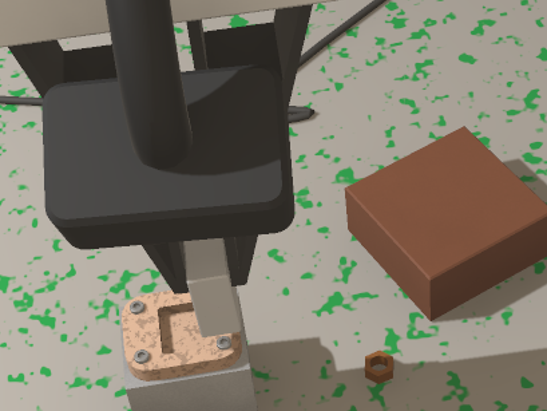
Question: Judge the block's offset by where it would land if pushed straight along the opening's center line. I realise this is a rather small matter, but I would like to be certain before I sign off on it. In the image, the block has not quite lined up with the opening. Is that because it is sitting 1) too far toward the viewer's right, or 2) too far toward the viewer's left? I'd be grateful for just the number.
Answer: 1
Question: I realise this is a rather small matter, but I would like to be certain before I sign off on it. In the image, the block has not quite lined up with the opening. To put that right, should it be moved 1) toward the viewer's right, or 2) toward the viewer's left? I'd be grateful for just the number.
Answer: 2
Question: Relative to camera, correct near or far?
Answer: Far
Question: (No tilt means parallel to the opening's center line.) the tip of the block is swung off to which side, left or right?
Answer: right
